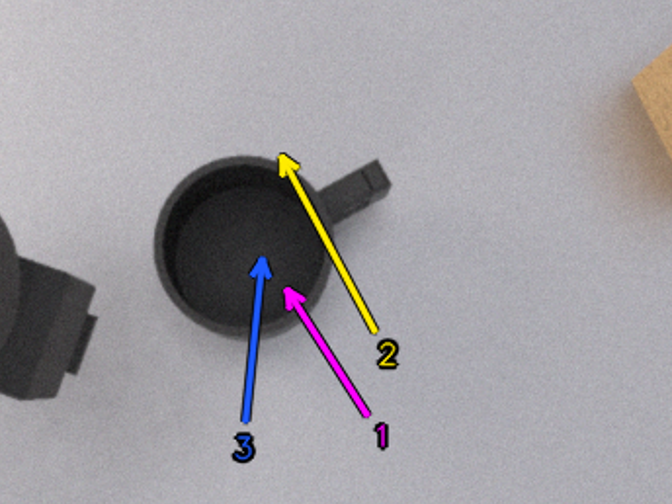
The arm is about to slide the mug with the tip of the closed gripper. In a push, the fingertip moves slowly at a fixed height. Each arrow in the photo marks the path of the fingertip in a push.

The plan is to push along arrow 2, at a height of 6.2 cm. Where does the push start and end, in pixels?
From (374, 330) to (282, 157)

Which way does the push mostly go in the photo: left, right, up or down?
up

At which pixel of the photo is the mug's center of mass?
(260, 246)

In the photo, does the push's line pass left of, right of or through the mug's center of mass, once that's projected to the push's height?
Right of it

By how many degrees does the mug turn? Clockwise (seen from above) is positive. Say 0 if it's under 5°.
-47
